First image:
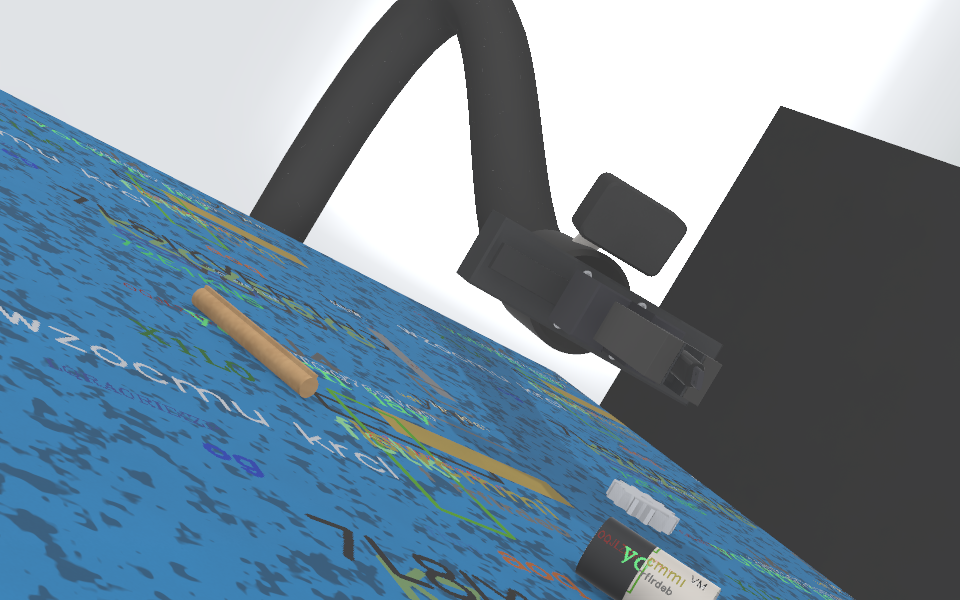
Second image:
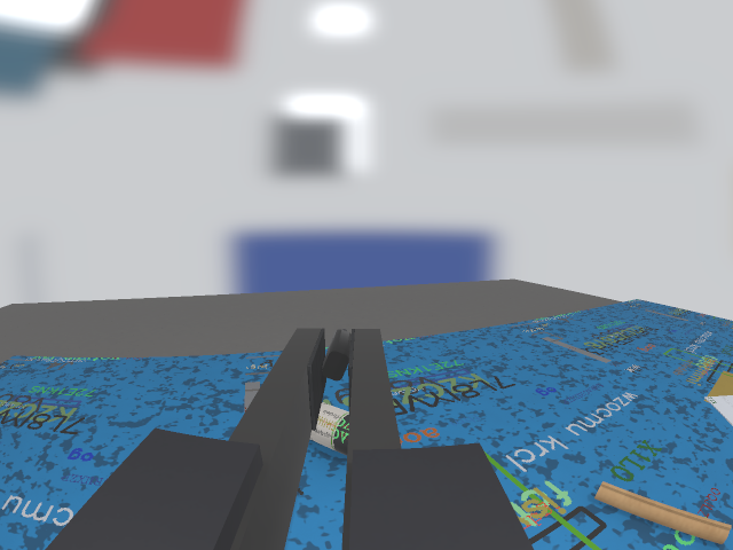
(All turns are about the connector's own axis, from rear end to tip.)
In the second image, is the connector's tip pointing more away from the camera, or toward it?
Away
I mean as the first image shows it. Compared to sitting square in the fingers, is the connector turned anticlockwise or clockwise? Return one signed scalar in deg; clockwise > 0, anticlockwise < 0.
-22
